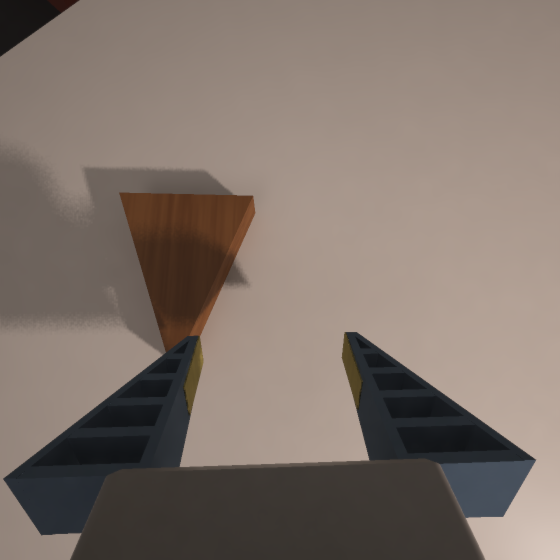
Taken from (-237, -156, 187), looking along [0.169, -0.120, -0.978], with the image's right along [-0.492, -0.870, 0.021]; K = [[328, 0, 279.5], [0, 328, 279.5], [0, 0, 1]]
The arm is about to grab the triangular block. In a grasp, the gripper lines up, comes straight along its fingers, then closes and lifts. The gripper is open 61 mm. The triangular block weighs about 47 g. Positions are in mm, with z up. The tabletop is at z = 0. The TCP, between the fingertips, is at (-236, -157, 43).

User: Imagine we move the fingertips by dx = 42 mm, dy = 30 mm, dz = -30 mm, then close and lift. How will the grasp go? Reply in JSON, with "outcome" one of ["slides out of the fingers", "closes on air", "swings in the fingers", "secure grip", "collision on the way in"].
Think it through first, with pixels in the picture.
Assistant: Open fingertips: (128, 307) and (243, 304)
Their height above the table: 12 mm
Way in: clear.
The fingers overlap it by 20 mm from their tips.
Width at the pads: 29 mm
Once gripped, the pads press on it about 20° from head-on.
Weight: about 47 g
Center of mass: (187, 255)
The pads can hold that.
Answer: {"outcome": "secure grip"}

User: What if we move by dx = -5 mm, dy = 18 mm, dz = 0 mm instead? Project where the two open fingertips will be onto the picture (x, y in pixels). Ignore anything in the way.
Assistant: (169, 380) and (313, 376)

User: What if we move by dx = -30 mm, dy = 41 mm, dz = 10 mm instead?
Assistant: (131, 476) and (296, 470)
